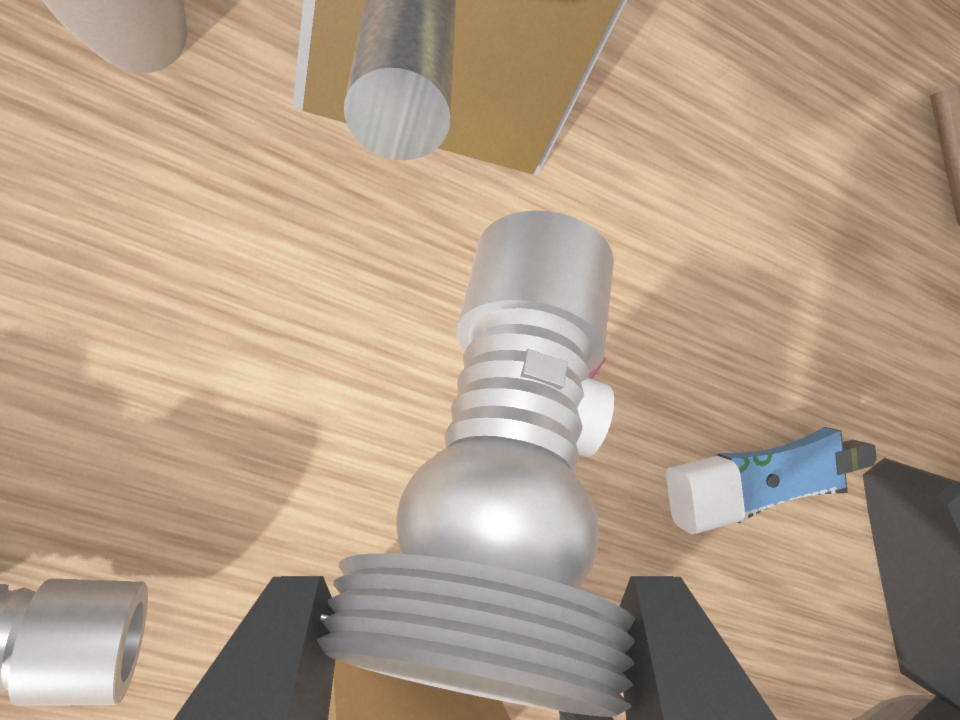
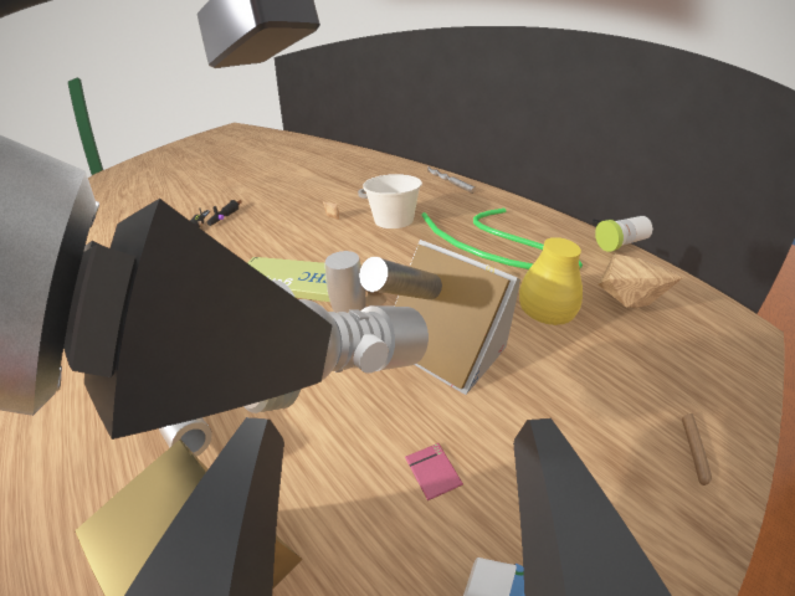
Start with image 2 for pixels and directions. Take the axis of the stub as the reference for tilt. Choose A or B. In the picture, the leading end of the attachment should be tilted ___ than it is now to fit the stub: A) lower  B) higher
A
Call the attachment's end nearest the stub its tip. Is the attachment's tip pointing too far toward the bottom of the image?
No
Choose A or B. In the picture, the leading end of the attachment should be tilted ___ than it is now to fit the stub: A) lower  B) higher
A
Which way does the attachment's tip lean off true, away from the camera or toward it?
Toward
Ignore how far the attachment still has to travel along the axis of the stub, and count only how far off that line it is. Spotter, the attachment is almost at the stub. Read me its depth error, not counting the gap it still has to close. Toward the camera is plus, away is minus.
+24.0 mm
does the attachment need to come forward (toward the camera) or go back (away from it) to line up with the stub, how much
back, 24.0 mm
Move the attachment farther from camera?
Yes
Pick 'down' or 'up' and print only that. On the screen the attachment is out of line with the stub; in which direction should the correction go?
up
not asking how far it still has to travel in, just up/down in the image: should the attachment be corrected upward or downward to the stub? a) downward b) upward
b
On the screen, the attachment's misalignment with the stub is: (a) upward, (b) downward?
(b) downward
